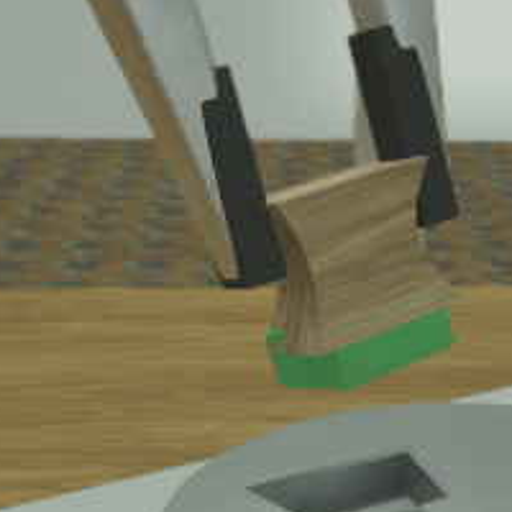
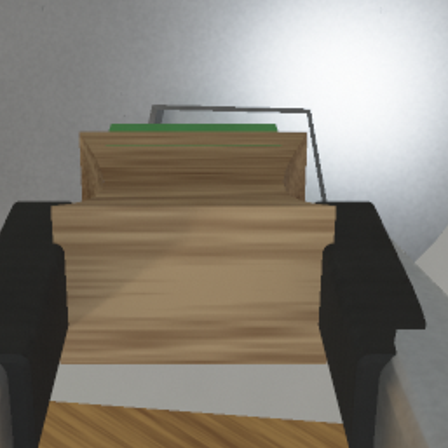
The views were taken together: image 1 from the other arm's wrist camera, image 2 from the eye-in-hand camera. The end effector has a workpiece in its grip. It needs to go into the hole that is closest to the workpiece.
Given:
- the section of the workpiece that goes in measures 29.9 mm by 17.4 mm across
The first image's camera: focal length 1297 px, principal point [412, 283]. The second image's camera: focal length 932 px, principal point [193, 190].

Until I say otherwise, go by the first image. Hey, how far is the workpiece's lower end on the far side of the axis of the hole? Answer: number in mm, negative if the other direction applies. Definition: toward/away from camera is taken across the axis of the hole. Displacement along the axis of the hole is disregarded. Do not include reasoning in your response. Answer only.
0.2
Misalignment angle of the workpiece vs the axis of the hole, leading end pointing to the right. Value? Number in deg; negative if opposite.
16
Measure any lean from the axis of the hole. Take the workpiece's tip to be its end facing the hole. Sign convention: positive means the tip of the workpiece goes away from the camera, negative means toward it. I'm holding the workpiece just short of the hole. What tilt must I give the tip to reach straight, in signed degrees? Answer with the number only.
8
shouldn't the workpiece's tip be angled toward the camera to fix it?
no
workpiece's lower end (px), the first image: [376, 364]
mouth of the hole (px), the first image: [360, 488]
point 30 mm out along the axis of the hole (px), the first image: [362, 330]
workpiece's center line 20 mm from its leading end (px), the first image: [346, 254]
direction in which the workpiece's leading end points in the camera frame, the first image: [0.25, 0.95, 0.17]
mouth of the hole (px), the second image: [228, 172]
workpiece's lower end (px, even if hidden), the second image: [193, 180]
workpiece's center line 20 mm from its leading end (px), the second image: [193, 238]
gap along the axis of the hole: 23.7 mm
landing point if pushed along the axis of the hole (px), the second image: [216, 165]
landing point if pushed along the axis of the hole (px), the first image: [373, 488]
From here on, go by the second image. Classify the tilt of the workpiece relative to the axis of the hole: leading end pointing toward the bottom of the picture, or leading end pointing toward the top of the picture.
up
